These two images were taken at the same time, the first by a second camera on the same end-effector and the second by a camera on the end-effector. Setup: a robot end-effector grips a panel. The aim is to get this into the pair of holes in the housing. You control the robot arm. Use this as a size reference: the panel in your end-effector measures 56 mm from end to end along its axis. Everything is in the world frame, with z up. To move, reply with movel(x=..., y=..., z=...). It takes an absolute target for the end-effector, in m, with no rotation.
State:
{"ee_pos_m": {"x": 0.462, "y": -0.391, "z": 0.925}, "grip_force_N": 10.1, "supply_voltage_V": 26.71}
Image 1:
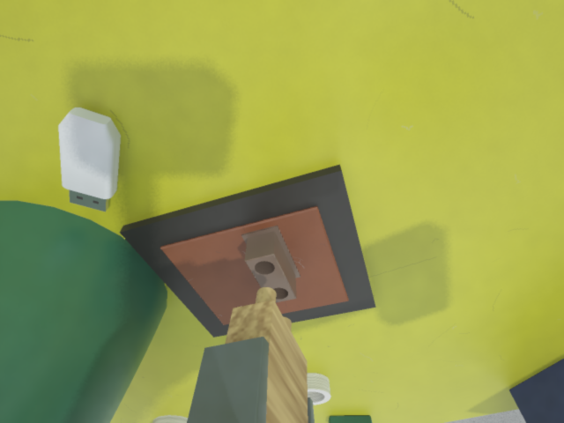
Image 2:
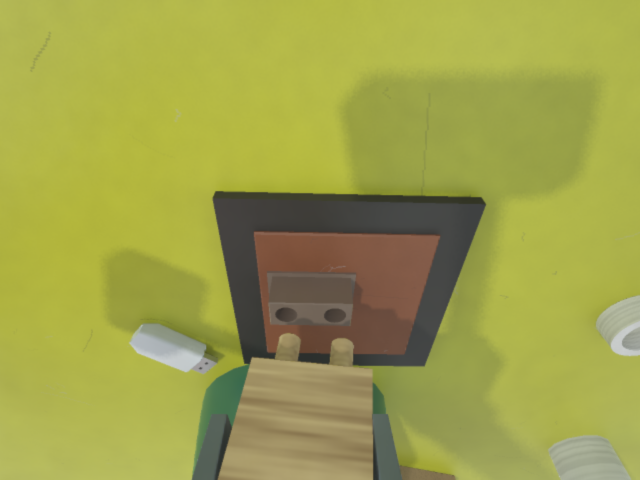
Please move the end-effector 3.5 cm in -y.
movel(x=0.462, y=-0.426, z=0.925)
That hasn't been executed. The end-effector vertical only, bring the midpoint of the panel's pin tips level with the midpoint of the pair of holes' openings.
movel(x=0.462, y=-0.391, z=0.913)
